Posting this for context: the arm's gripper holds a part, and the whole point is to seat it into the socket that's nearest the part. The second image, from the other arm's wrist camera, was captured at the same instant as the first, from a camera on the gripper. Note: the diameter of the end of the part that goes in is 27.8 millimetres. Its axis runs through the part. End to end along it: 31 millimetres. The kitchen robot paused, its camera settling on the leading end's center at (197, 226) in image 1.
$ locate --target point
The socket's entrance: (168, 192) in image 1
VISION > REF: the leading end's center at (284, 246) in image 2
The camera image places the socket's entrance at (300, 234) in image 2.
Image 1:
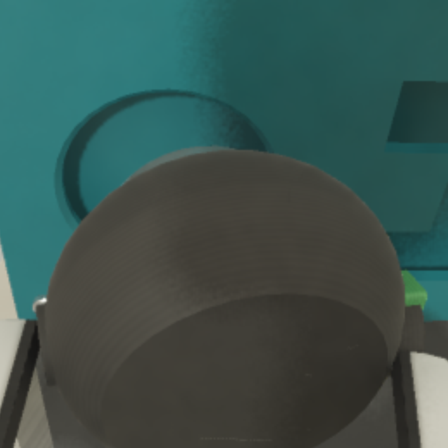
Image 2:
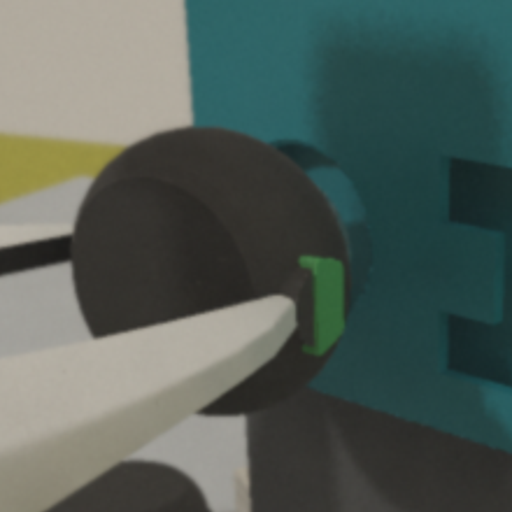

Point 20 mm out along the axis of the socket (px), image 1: (172, 290)
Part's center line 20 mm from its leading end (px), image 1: (228, 331)
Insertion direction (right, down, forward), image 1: [-0.07, -0.81, 0.59]
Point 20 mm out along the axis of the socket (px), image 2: (213, 258)
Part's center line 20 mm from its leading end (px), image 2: (207, 275)
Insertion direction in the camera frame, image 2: [0.55, -0.30, 0.78]
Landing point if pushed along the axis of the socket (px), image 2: (316, 237)
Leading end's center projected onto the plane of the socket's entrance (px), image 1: (194, 191)
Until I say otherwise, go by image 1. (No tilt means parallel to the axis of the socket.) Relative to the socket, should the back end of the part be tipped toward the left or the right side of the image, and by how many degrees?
Toward the left side, 9 degrees
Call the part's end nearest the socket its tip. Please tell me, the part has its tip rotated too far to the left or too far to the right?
Too far to the left.
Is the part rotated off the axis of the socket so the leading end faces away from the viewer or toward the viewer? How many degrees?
0 deg
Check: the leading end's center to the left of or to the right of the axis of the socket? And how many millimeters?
3.8 mm right
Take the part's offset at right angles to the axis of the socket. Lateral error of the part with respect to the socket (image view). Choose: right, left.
Right
